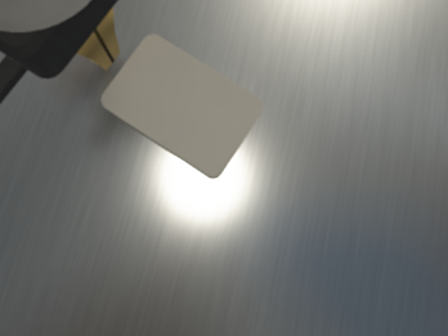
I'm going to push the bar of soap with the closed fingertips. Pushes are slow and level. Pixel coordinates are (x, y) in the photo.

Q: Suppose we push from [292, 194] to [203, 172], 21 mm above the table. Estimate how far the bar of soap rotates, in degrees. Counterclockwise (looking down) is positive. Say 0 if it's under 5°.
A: -12

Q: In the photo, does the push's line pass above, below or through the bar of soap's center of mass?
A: Below it

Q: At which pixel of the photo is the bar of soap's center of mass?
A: [183, 107]

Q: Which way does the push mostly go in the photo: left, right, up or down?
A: left
